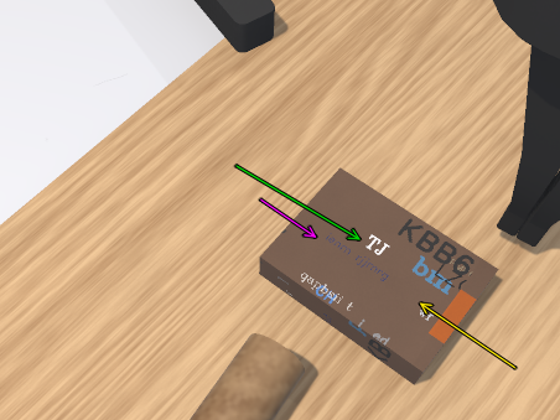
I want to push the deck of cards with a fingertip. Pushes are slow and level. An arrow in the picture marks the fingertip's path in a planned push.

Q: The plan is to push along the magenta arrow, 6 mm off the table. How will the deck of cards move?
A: It slides along with almost no turn.

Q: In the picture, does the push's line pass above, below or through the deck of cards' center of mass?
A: Through it

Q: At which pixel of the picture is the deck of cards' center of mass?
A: [375, 271]

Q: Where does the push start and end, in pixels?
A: From [260, 199] to [315, 236]
